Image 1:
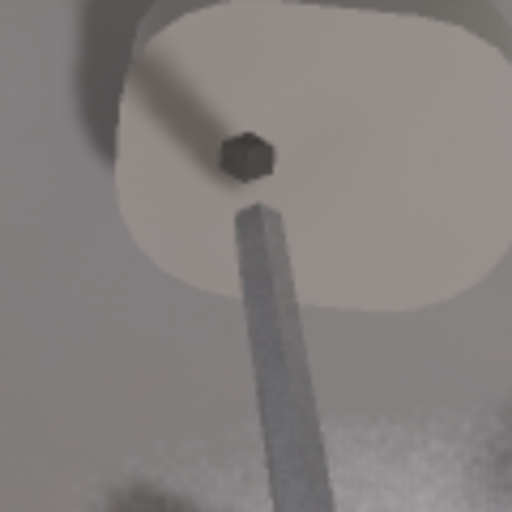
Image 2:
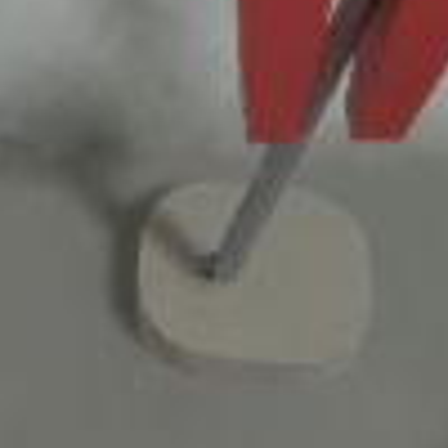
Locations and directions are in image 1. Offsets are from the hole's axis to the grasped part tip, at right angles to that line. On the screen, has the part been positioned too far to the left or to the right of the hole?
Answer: It has been positioned too far to the right.

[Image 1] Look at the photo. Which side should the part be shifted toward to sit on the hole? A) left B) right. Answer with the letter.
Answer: A

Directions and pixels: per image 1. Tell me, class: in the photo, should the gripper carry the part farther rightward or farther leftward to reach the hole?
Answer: It should carry it farther leftward.

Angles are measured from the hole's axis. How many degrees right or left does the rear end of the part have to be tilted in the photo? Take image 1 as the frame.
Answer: 8° left.

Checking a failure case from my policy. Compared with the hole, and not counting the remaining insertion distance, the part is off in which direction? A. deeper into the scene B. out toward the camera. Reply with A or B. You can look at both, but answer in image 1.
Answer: A
